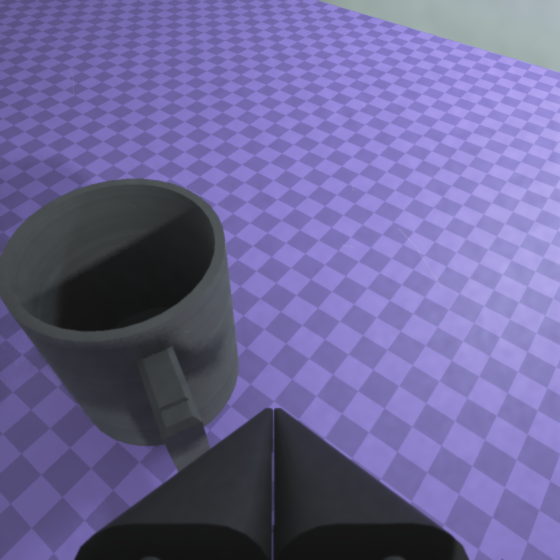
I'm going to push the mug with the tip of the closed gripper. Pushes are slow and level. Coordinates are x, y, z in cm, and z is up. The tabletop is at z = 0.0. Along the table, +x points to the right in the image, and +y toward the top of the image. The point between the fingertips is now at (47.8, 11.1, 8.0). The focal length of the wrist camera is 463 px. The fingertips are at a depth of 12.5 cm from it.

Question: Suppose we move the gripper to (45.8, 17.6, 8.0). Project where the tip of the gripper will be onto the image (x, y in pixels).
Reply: (220, 248)

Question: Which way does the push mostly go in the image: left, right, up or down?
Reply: up

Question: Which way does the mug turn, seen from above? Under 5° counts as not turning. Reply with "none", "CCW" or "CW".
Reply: CCW
